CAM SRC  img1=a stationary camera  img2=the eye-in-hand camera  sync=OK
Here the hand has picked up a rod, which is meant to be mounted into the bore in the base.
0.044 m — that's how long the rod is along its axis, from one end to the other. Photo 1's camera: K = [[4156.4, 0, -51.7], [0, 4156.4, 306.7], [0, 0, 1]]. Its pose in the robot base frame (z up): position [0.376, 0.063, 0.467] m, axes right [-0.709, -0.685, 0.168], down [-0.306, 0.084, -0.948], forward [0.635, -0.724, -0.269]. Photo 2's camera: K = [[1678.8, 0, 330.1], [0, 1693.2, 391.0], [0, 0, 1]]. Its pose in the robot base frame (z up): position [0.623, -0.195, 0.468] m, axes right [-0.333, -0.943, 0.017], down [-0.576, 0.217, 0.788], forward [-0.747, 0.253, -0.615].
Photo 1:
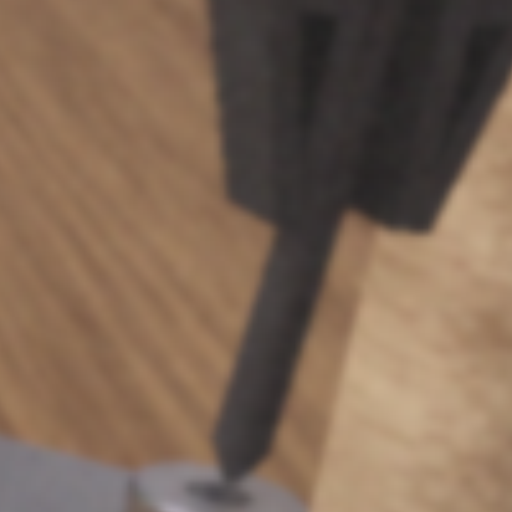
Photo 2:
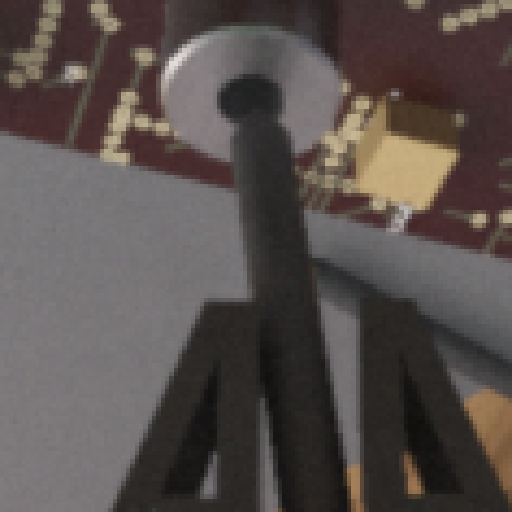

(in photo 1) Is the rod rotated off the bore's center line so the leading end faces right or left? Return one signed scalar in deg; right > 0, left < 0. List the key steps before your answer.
Leading end at (229, 481)
30 mm back along its center line: (353, 81)
If it were straight, that would be at (310, 75)
The difference has a component of 43.9 px right
At about 14.44 px/mm, that's 43.9 / 14.44 = 3.0 mm
Its back end leans asin(3.0 / 30) = 6° that way, so its leading end points left
Final answer: -6

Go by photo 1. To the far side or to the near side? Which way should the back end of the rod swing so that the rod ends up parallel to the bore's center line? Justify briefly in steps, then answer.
If it were straight, the rod would be seen about 73° from end-on
It's seen about 76° from end-on
Its back end leans 76 - 73 = 3° to the far side, so its leading end points to the near side
Final answer: near side

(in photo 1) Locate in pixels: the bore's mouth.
(219, 493)

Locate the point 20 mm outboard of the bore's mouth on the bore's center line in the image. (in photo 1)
(272, 226)

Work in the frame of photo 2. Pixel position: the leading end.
(256, 116)

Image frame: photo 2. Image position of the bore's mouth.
(251, 101)

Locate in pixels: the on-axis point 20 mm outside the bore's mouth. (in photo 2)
(247, 315)

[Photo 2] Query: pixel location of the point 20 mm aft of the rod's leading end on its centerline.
(289, 331)

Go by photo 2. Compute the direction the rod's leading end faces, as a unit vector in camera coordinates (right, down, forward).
[-0.13, -0.79, 0.60]

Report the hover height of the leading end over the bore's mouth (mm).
1.1

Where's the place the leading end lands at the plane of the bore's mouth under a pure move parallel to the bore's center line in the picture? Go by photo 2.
(256, 105)

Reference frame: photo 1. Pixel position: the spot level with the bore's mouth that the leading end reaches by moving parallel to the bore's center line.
(226, 495)
